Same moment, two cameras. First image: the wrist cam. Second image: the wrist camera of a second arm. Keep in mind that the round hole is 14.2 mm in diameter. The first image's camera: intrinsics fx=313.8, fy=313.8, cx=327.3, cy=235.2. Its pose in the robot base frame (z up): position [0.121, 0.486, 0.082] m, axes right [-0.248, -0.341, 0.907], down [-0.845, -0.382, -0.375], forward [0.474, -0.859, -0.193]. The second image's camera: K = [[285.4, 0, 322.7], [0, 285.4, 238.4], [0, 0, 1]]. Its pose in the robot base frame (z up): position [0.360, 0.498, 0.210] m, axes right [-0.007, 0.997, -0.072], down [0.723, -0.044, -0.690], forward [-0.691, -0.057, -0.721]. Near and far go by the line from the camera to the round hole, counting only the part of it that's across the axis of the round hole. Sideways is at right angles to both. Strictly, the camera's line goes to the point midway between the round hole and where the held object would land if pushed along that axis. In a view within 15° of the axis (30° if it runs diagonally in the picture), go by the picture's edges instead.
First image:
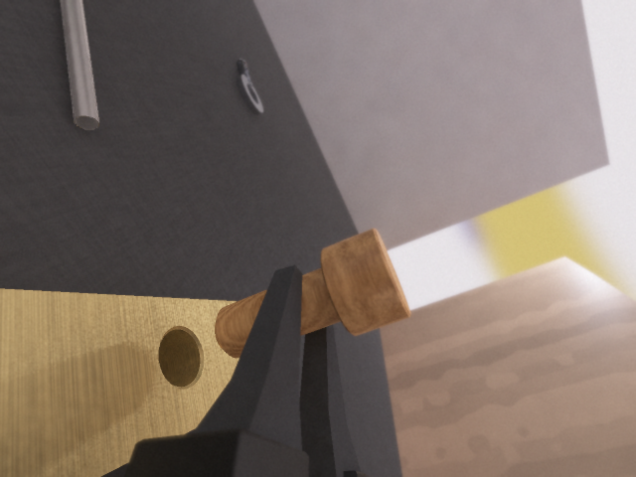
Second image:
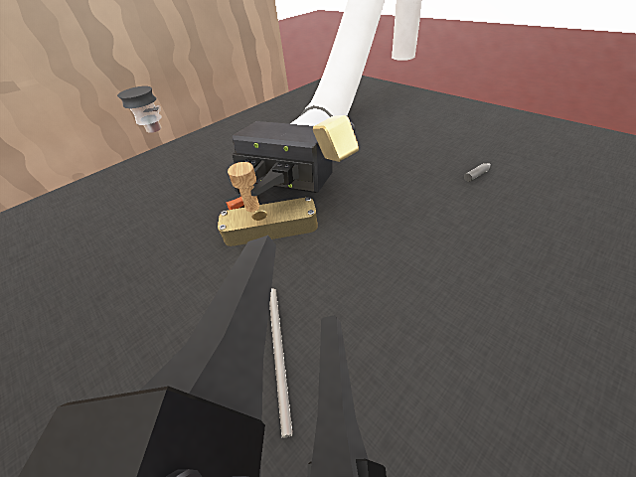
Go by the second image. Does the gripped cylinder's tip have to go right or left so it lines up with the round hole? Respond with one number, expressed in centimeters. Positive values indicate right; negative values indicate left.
0.4

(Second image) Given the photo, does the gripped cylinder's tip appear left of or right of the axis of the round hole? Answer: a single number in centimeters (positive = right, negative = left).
-0.4

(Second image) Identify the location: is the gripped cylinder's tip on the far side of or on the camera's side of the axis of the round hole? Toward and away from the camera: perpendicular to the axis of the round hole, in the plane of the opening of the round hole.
Camera's side
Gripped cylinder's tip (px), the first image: [226, 333]
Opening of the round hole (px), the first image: [183, 356]
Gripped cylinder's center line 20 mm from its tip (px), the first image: [294, 308]
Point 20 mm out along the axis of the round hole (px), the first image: [250, 331]
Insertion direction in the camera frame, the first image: [-0.91, 0.38, 0.19]
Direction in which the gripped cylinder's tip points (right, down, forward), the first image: [-0.90, 0.38, 0.20]
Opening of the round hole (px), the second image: [259, 215]
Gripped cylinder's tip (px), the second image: [253, 209]
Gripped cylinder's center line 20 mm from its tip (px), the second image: [248, 192]
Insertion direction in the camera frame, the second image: [0.07, 0.69, 0.72]
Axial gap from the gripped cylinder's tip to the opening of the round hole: 1.1 cm
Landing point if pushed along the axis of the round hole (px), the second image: [255, 217]
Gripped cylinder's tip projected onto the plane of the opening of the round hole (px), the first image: [192, 346]

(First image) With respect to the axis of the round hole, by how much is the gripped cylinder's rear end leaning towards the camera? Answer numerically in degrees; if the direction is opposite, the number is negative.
0.3
